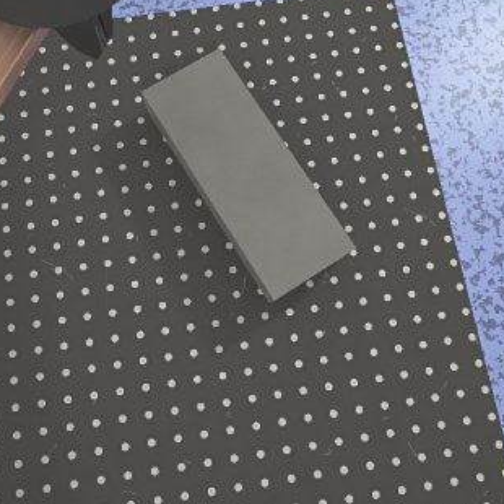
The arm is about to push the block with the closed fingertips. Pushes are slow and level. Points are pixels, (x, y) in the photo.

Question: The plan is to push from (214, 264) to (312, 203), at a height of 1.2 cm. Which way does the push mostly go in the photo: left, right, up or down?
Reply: right

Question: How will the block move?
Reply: It slides, and turns counterclockwise by about 40° (seen from above).
